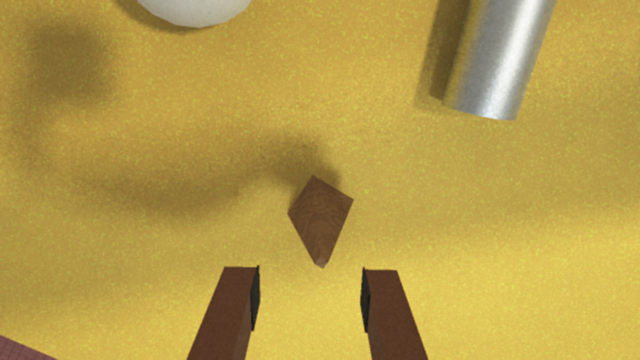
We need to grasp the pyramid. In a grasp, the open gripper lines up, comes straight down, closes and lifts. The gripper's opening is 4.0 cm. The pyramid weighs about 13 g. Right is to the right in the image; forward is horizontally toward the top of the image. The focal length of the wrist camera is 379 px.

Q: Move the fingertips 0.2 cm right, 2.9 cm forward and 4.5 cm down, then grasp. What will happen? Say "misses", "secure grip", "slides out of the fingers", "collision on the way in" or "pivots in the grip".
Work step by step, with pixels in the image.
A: Open fingertips: (275, 176) and (357, 178)
Their height above the table: 3.8 cm
Way in: clear.
Between the pads: nothing. They close 1.4 cm to the side of it.
Answer: misses
